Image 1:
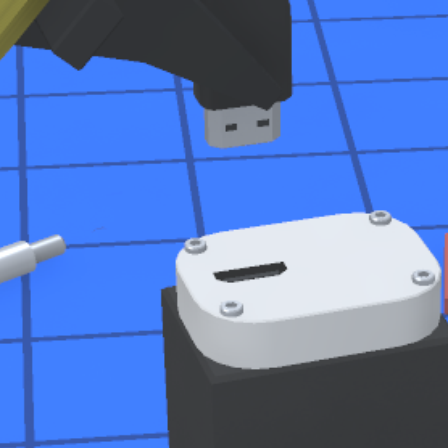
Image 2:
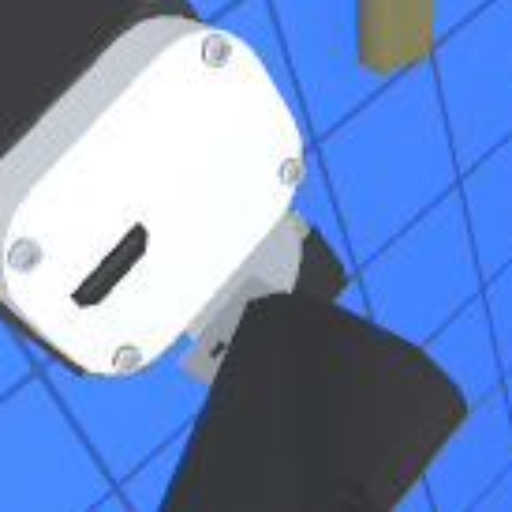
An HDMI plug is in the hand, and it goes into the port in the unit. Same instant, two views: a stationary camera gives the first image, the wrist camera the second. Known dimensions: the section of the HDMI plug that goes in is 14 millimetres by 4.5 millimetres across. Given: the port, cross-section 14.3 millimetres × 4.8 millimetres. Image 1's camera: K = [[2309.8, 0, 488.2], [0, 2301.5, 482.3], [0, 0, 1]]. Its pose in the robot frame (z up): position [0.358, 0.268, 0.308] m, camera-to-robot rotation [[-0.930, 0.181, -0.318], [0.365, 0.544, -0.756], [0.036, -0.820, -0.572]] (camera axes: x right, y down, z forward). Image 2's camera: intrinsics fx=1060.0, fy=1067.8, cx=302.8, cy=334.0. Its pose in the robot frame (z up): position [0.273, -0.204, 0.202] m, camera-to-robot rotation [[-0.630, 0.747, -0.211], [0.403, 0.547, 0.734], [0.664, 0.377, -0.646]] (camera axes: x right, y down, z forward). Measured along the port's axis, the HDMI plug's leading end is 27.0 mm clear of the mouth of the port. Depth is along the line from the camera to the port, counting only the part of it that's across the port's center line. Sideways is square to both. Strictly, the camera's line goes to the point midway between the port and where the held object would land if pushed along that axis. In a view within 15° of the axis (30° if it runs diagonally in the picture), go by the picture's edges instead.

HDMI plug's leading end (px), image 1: (244, 140)
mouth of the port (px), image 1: (251, 273)
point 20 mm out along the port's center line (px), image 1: (249, 181)
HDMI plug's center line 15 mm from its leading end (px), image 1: (242, 67)
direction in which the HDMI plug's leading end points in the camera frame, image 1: [-0.04, 0.82, 0.57]
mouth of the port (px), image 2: (113, 268)
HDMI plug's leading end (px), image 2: (221, 326)
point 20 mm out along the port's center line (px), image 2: (198, 320)
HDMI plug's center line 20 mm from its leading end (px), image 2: (332, 394)
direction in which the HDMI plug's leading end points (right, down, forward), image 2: [-0.66, -0.38, 0.65]
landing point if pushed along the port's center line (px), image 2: (102, 253)
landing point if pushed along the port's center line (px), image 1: (247, 265)

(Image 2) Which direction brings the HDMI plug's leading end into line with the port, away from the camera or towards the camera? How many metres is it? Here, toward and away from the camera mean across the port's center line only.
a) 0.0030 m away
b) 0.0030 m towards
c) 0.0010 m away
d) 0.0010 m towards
a

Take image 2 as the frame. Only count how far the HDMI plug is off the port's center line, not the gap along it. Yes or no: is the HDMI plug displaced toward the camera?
Yes

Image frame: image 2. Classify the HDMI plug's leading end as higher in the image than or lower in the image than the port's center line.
higher

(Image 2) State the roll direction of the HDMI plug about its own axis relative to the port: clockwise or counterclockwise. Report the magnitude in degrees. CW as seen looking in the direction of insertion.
0°
